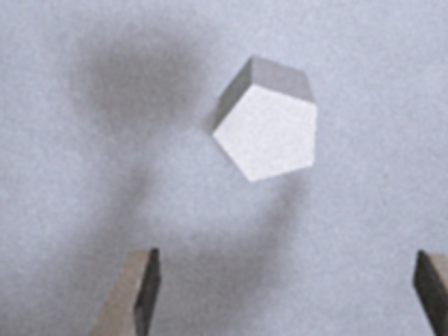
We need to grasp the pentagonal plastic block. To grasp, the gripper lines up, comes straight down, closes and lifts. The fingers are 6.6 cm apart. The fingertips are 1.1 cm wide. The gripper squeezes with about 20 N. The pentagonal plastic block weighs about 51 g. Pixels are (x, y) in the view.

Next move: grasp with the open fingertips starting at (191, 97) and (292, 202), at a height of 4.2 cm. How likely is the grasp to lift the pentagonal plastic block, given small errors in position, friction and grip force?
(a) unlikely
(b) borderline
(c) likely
b
